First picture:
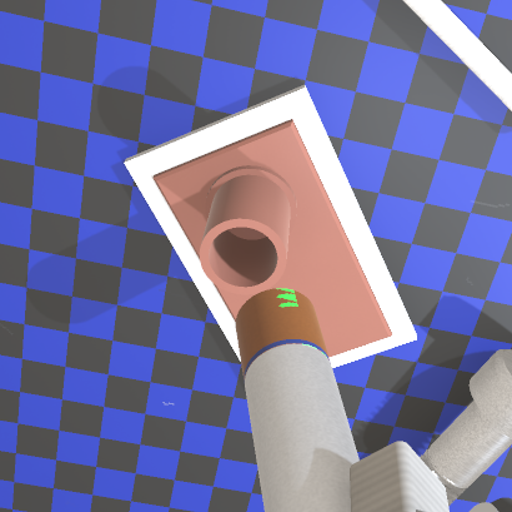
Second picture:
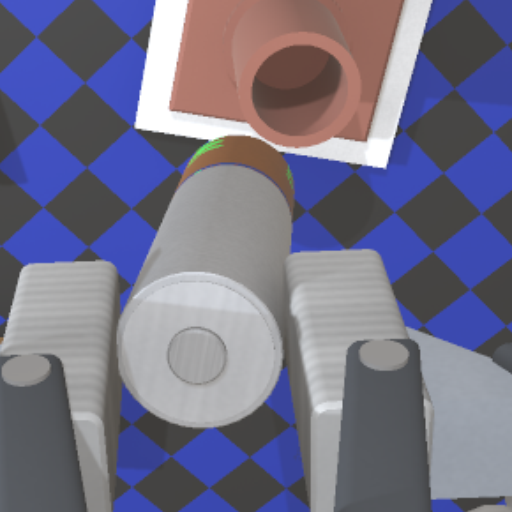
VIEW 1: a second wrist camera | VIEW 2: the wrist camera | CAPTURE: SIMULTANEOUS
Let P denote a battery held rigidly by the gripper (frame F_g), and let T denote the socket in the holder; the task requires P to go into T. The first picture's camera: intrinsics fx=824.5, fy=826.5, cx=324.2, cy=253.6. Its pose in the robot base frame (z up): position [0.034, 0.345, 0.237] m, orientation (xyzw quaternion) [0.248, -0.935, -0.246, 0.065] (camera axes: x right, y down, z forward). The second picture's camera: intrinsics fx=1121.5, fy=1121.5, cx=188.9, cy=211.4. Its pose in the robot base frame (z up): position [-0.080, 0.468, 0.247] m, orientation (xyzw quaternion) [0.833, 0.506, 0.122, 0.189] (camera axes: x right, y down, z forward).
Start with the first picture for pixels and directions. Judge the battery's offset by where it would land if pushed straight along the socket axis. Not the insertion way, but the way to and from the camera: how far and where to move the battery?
10.3 mm farther from the camera

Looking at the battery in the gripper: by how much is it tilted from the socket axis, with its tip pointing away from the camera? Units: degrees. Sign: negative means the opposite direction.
-2

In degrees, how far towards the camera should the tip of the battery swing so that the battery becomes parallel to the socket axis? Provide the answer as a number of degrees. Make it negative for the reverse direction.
-2

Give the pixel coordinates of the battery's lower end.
(275, 320)

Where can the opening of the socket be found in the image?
(243, 257)

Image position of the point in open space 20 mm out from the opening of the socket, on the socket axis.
(236, 296)

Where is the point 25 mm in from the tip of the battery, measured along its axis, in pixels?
(292, 396)

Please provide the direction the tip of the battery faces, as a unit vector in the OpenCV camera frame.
[-0.19, -0.54, 0.82]

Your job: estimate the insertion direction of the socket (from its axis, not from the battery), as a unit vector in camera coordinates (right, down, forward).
[0.00, -0.49, 0.87]

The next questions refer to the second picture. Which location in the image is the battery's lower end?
(237, 189)

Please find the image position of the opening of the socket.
(299, 91)

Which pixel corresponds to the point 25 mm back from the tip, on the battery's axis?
(226, 237)

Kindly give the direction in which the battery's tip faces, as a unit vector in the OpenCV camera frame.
[0.11, -0.29, 0.95]

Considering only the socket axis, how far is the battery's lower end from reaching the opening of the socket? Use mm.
43.7 mm

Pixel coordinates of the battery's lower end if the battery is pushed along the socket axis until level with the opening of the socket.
(226, 96)

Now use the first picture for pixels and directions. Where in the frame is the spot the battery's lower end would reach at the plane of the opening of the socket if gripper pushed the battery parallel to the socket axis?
(284, 229)
